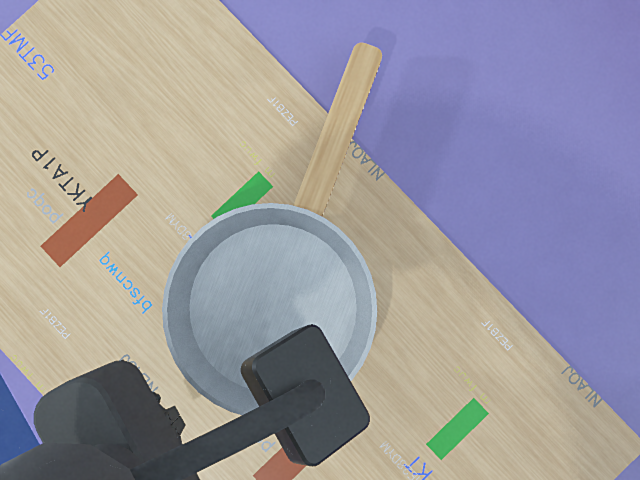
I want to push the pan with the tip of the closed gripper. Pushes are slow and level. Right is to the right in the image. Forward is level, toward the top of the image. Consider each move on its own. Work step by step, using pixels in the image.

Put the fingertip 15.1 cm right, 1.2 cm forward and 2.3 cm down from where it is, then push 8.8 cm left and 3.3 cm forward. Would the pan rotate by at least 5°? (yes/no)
Center of mass: [277, 294]
Path: [384, 396] to [265, 351]
Looking along the push, its line passes 4.2 cm left of the center of mass.
Pushing on the left turns it clockwise.
Answer: yes

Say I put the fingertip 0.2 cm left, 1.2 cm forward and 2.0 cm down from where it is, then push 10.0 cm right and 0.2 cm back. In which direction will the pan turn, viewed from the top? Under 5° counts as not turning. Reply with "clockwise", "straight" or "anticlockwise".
Center of mass: [277, 294]
Path: [174, 396] to [312, 399]
Looking along the push, its line passes 7.6 cm right of the center of mass.
Pushing on the right turns it counterclockwise.
Answer: anticlockwise

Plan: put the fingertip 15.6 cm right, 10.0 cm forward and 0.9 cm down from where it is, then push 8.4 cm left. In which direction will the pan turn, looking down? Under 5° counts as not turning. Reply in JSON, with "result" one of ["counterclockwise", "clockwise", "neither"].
Center of mass: [277, 294]
Path: [391, 277] to [276, 277]
Looking along the push, its line passes 1.3 cm right of the center of mass.
Pushing on the right turns it counterclockwise.
Answer: {"result": "counterclockwise"}

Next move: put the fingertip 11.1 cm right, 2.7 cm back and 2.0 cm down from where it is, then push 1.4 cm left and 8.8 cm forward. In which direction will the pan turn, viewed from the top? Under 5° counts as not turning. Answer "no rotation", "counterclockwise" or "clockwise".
Center of mass: [277, 294]
Path: [329, 451] to [310, 329]
Looking along the push, its line passes 2.0 cm right of the center of mass.
Pushing on the right turns it counterclockwise.
Answer: counterclockwise

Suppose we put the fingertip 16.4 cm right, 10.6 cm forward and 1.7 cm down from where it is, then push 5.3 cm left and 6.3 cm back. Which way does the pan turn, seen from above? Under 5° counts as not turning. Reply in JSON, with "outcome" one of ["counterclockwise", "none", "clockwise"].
Center of mass: [277, 294]
Path: [401, 268] to [328, 355]
Looking along the push, its line passes 5.7 cm left of the center of mass.
Pushing on the left turns it clockwise.
Answer: {"outcome": "clockwise"}

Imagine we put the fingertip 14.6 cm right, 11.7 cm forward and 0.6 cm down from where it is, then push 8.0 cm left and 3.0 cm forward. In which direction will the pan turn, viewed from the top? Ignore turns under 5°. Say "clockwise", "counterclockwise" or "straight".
Center of mass: [277, 294]
Path: [379, 252] to [267, 210]
Looking along the push, its line passes 5.5 cm right of the center of mass.
Pushing on the right turns it counterclockwise.
Answer: counterclockwise

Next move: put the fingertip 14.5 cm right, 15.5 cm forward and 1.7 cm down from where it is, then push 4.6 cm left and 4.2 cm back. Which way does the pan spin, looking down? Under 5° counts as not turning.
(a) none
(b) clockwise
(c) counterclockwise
Center of mass: [277, 294]
Path: [376, 202] to [313, 259]
Looking along the push, its line passes 0.1 cm right of the center of mass.
That leaves almost no lever to turn it.
Answer: a

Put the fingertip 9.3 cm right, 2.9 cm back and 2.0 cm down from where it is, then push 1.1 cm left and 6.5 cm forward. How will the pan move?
Center of mass: [277, 294]
Path: [305, 454] to [291, 364]
Looking along the push, its line passes 0.2 cm right of the center of mass.
That leaves almost no lever to turn it.
Answer: It slides along with almost no turn.
